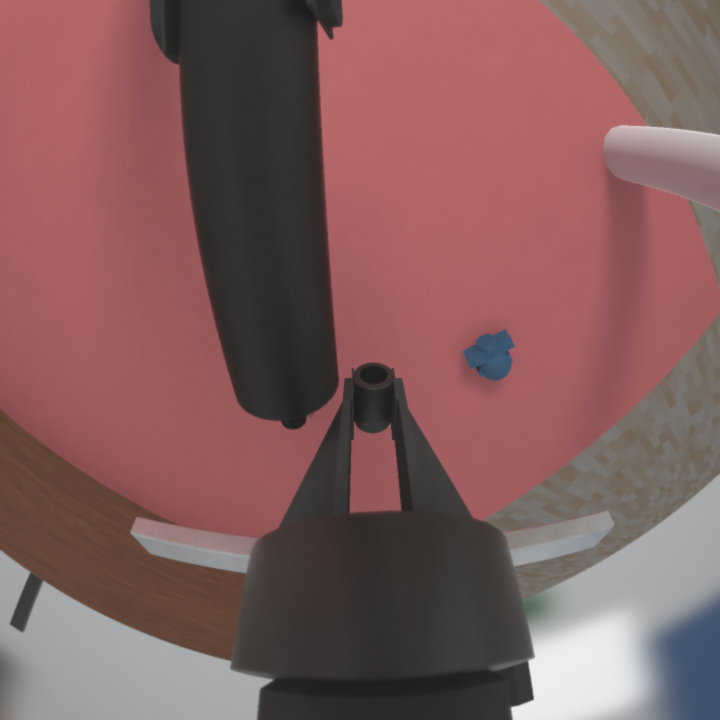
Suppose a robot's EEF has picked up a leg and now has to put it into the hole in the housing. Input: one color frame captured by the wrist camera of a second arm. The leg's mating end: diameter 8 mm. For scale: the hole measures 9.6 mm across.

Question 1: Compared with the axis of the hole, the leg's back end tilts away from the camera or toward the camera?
away
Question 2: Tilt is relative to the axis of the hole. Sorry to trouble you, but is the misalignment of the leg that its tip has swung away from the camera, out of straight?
No
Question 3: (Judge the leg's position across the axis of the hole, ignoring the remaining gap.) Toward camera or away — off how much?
18 mm toward the camera.
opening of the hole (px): (373,374)
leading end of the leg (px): (294,420)
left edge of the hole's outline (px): (359,375)
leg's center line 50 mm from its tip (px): (266,260)
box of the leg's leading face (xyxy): [281, 411, 306, 430]
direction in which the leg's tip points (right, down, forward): [0.01, 0.80, 0.60]
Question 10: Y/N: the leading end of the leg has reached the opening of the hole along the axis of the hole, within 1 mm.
yes
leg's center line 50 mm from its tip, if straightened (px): (264,263)
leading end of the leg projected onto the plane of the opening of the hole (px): (294,421)
